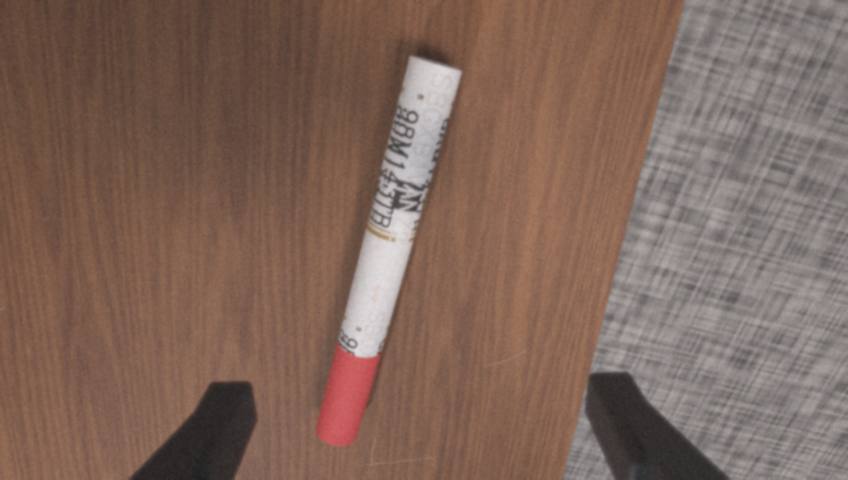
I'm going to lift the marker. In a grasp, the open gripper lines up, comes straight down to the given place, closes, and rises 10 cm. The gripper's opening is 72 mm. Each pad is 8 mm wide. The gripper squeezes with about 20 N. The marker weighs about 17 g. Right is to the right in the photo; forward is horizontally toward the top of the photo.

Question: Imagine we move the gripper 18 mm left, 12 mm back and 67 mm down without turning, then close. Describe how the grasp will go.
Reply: It slips out of the fingers as they lift.

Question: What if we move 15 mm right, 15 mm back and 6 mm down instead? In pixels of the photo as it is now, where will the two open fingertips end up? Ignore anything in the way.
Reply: (331, 438) and (632, 430)

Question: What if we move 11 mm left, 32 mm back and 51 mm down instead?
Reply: (274, 384) and (496, 378)

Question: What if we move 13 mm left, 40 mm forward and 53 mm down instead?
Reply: (243, 163) and (501, 158)
